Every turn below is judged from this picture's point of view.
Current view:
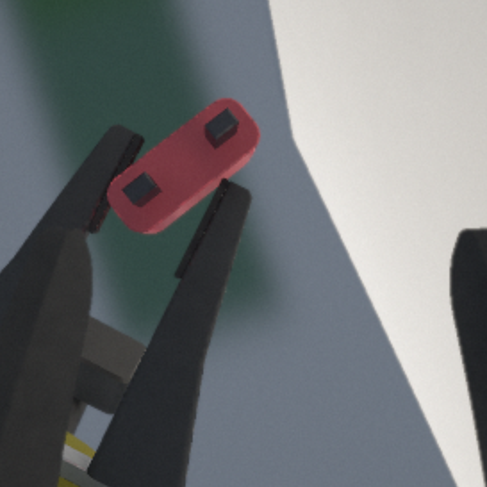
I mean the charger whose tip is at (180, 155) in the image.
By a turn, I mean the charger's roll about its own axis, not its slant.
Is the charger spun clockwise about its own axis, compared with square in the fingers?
yes
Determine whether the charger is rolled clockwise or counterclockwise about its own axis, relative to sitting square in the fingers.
clockwise
